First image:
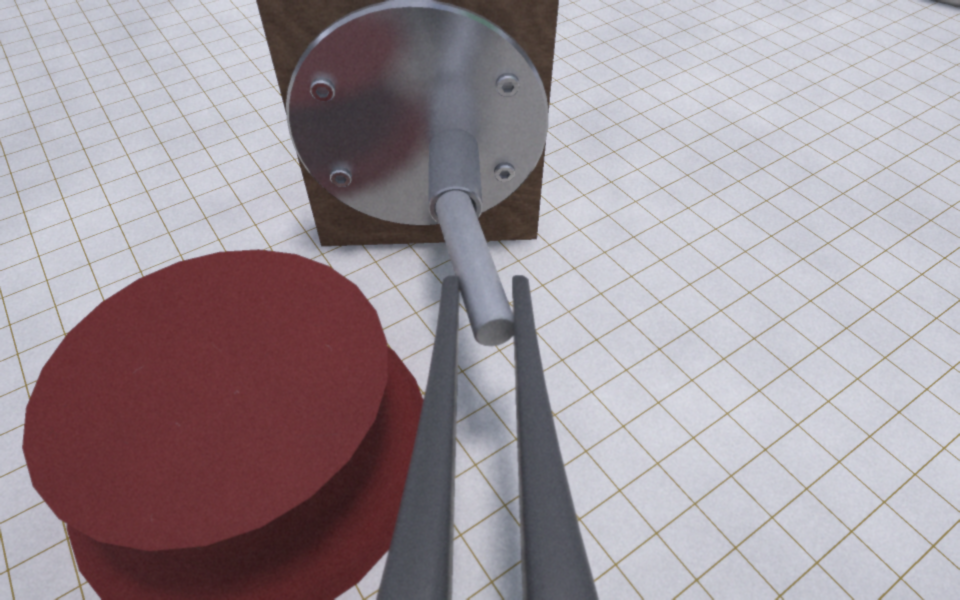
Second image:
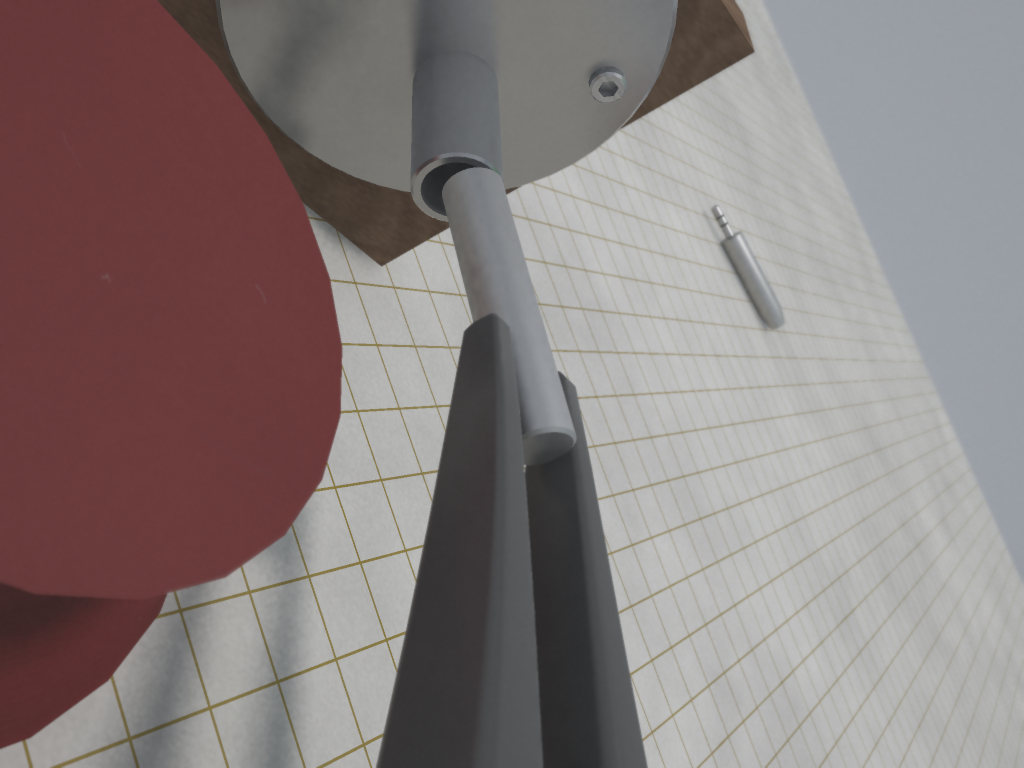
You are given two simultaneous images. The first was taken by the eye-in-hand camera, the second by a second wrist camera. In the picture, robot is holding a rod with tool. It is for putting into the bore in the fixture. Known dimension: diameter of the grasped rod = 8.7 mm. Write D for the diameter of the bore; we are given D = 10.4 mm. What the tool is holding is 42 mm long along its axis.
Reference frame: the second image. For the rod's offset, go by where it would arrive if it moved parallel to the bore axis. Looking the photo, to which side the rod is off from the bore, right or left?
Right
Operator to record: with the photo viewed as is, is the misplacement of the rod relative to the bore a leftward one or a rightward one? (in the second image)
Rightward
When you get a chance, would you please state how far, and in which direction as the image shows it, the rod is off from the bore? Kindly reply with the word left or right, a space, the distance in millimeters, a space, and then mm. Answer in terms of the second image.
right 2 mm
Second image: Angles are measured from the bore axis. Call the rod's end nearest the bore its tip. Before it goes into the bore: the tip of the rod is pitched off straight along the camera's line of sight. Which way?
Toward the lens
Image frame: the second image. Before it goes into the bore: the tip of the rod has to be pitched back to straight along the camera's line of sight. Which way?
Away from the lens
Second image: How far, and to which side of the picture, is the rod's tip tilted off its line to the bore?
10° to the left
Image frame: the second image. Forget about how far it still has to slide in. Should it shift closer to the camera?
No
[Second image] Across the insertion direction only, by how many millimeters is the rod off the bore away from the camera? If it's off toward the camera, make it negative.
-2 mm
